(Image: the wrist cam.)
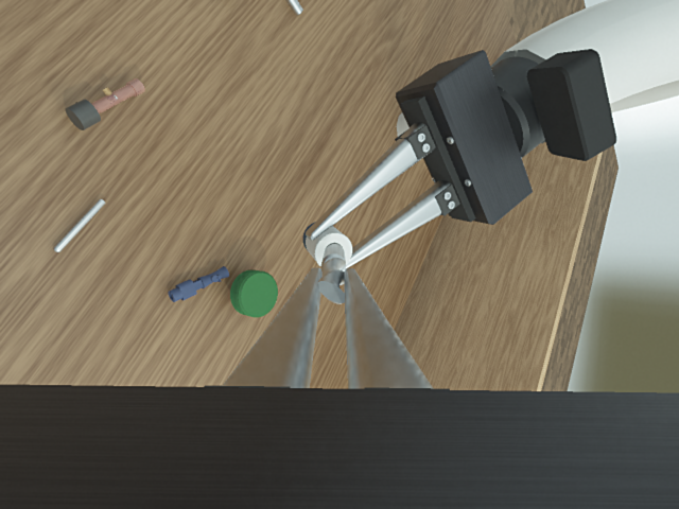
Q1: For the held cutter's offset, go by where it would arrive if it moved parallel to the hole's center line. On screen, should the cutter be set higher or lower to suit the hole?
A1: lower
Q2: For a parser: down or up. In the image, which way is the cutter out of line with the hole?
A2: up
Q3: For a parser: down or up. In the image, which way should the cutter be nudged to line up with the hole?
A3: down
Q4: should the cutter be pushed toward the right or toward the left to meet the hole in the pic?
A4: toward the right
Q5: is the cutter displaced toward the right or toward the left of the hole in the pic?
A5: toward the left
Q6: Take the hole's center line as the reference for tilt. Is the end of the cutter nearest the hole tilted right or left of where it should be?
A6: right
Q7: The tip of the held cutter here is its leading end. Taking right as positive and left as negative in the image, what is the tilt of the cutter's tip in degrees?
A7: 17°
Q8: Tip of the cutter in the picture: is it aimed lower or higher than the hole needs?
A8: lower
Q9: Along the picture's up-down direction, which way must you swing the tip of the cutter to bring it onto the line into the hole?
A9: Upward
